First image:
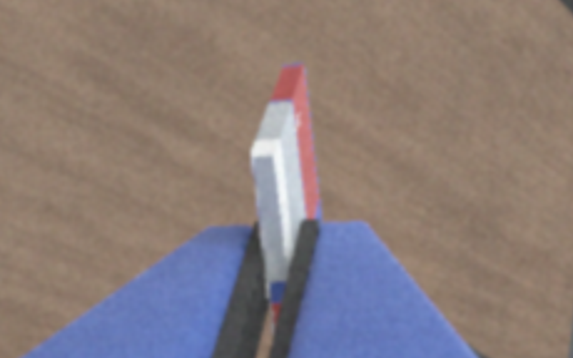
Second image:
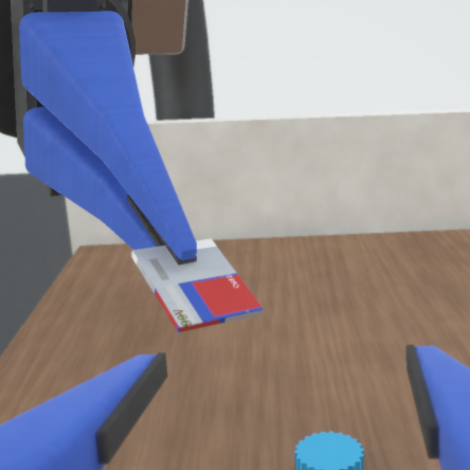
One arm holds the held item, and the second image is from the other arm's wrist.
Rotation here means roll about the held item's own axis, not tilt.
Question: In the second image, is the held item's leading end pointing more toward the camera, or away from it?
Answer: toward
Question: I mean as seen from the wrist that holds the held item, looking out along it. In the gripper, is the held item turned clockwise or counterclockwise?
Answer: counterclockwise
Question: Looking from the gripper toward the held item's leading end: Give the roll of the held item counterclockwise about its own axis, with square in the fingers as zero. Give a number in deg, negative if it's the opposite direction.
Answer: 3
